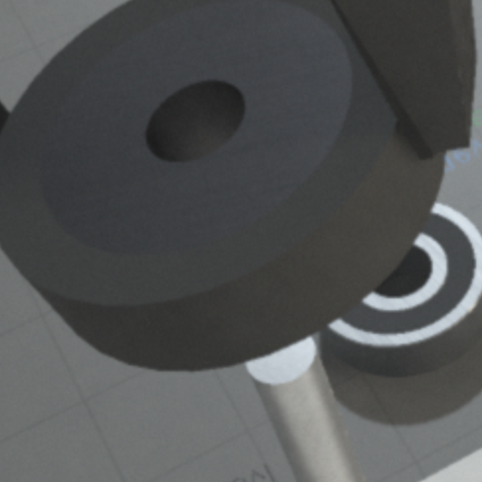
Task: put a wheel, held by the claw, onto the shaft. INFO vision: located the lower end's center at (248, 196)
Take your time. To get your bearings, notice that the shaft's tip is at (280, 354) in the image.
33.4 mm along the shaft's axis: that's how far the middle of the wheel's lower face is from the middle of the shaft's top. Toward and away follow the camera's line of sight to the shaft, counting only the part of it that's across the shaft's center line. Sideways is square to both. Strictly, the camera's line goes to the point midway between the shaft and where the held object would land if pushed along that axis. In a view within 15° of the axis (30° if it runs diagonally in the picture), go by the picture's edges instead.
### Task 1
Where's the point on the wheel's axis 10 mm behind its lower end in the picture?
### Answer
(205, 135)
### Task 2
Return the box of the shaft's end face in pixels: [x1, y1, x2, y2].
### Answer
[245, 325, 315, 383]
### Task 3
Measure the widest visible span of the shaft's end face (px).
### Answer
71 px
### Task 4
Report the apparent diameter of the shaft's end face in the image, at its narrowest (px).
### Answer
55 px
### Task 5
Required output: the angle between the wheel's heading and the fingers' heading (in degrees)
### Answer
0 degrees
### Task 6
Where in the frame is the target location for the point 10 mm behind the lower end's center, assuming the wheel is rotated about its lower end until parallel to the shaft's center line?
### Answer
(224, 133)
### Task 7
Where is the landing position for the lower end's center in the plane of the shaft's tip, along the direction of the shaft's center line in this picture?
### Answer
(315, 372)
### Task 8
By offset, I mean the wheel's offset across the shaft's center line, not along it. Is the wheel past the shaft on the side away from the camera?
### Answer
No
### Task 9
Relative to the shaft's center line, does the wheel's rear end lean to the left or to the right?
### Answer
left
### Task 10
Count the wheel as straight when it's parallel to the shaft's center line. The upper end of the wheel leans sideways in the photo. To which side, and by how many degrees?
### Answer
Left, 10°
